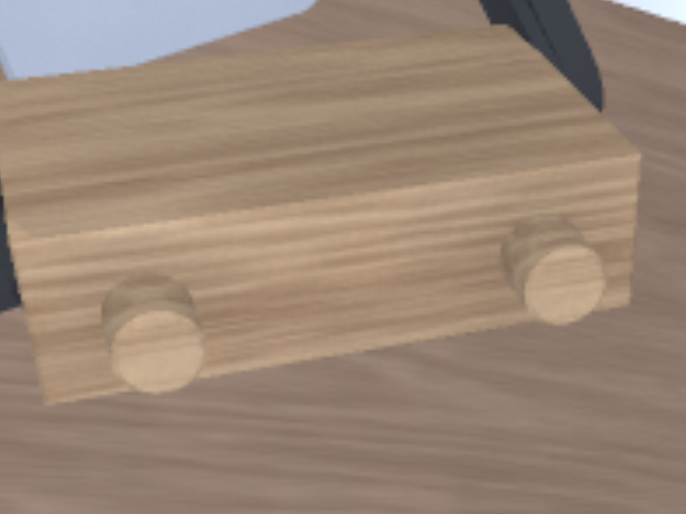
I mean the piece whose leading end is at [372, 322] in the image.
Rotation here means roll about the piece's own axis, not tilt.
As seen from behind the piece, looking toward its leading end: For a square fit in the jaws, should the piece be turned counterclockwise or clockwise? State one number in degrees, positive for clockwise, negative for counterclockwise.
10

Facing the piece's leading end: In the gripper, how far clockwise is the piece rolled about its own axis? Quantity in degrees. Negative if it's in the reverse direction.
10
